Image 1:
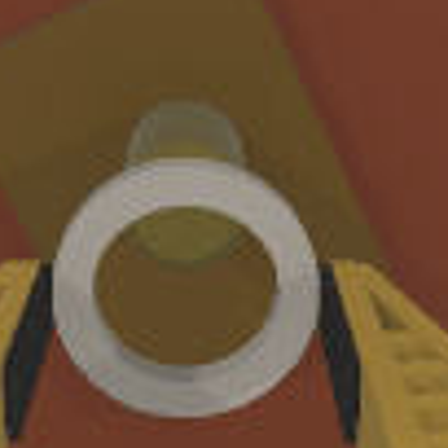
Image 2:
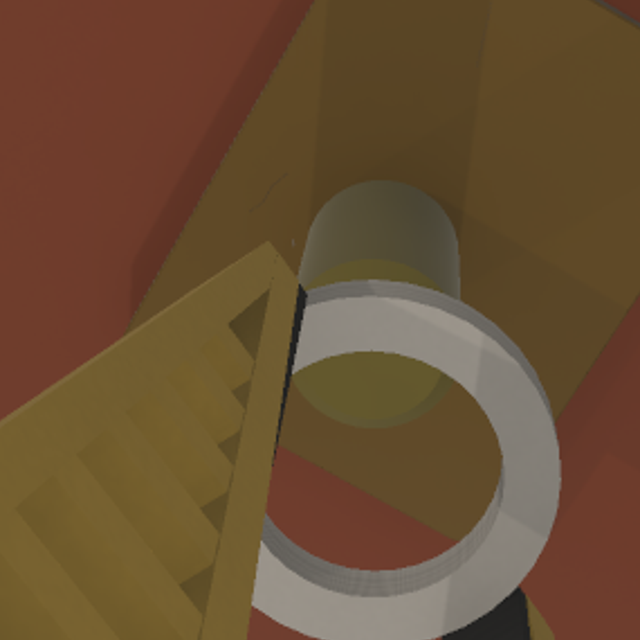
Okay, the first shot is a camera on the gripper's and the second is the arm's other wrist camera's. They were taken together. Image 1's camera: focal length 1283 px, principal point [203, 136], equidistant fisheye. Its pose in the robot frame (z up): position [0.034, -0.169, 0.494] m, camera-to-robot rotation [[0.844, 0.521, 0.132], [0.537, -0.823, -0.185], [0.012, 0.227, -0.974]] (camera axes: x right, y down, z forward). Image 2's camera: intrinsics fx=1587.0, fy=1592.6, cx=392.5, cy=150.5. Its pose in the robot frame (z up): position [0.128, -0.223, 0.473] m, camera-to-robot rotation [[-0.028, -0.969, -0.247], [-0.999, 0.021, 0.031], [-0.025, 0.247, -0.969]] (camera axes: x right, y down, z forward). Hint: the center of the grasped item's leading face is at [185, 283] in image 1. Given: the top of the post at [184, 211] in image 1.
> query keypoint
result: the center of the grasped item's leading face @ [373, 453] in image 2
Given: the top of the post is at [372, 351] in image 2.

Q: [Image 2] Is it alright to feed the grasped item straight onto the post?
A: Yes. It's lined up and straight, so slide it straight on.
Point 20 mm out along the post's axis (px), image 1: [184, 252]
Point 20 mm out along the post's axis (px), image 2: [364, 426]
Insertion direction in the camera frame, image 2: [0.02, -0.25, 0.97]
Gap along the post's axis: 28.1 mm
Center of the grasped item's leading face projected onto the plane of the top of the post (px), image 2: [383, 343]
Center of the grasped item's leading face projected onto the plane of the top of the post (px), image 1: [185, 220]
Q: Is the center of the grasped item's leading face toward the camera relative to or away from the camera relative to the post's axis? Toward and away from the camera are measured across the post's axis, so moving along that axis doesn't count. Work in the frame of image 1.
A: Away
